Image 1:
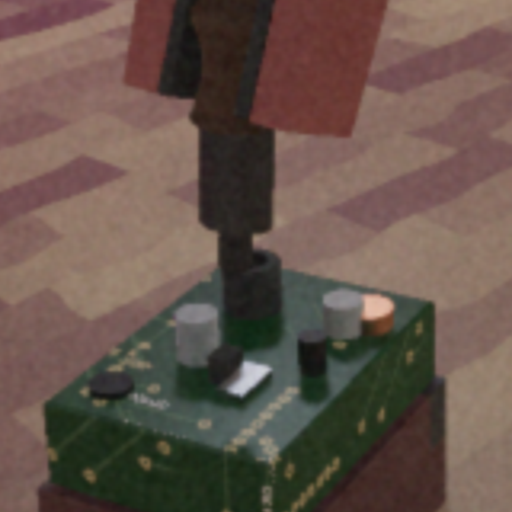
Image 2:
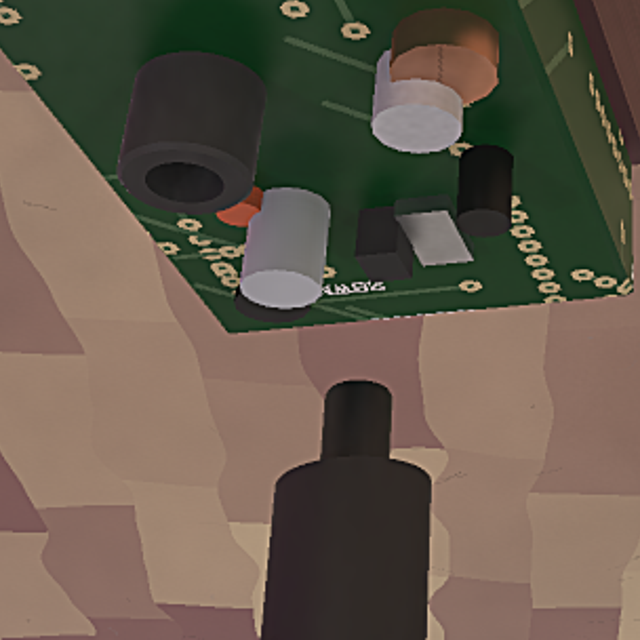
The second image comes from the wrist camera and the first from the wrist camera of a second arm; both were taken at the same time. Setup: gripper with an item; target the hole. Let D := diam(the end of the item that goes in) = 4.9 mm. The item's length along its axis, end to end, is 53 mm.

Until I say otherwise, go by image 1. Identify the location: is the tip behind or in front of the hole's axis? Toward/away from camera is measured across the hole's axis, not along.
in front

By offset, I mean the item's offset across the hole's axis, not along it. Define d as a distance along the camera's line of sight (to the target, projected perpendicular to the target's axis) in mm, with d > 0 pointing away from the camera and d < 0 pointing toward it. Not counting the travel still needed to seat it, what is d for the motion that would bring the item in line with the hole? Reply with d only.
19.1
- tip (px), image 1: [235, 265]
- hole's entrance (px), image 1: [250, 260]
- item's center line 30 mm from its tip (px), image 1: [238, 68]
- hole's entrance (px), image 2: [184, 183]
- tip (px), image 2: [359, 395]
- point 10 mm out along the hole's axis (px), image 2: [161, 314]
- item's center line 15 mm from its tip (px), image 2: [345, 601]
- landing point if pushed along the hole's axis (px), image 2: [368, 288]
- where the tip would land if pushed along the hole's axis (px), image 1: [237, 319]
